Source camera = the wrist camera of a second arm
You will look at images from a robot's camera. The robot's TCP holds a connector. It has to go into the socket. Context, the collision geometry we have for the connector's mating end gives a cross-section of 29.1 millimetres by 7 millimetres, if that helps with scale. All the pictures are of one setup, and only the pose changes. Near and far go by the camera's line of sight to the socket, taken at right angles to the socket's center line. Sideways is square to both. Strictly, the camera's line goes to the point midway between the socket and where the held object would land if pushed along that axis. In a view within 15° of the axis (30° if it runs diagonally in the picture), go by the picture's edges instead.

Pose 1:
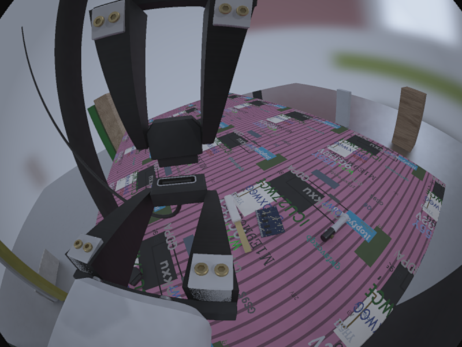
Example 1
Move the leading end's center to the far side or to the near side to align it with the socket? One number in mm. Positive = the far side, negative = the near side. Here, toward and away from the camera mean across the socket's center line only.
1.7

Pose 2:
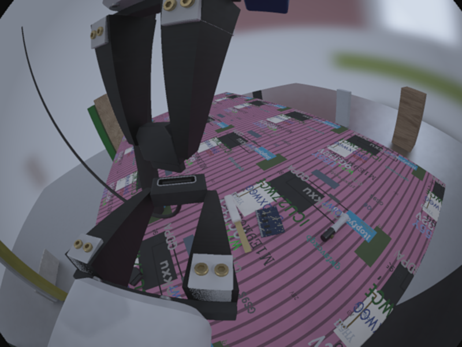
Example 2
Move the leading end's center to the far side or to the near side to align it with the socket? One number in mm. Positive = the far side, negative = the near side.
3.1

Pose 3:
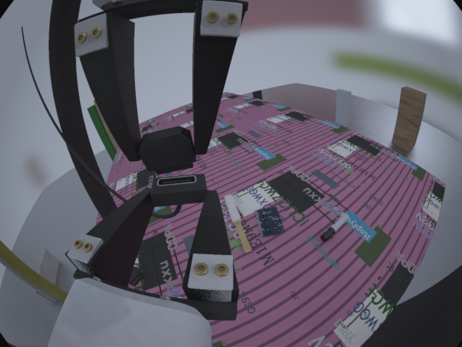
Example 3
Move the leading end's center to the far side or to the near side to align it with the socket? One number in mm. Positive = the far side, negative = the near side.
-0.1
